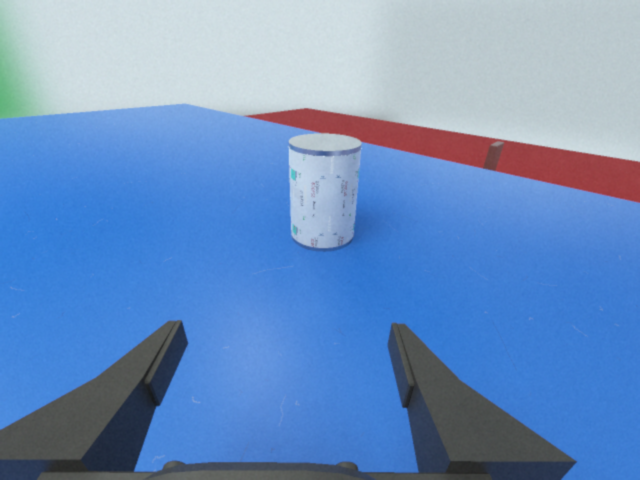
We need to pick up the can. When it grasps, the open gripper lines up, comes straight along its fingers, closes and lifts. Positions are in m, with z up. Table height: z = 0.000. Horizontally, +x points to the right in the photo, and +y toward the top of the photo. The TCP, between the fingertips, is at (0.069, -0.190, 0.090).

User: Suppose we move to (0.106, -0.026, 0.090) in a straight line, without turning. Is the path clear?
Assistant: Yes
